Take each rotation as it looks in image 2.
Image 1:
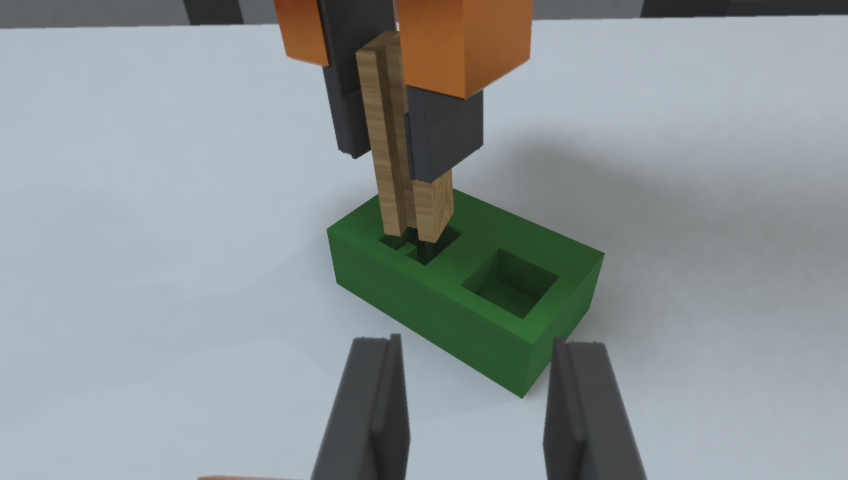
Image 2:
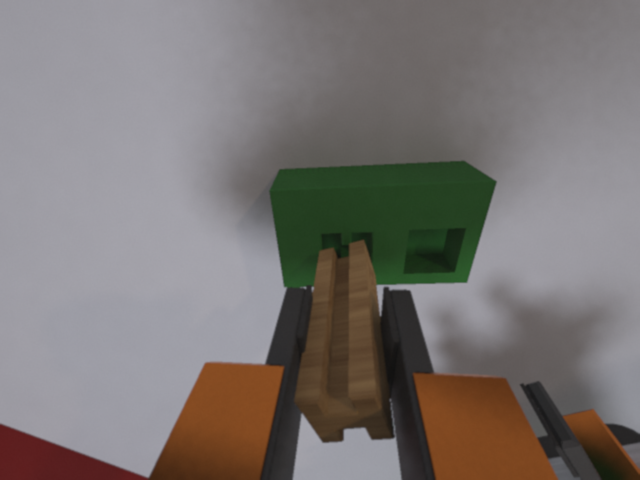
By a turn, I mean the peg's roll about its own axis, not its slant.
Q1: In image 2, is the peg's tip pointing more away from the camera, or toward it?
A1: Away
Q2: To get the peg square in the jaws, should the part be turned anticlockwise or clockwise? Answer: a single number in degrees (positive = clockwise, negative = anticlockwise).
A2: +17
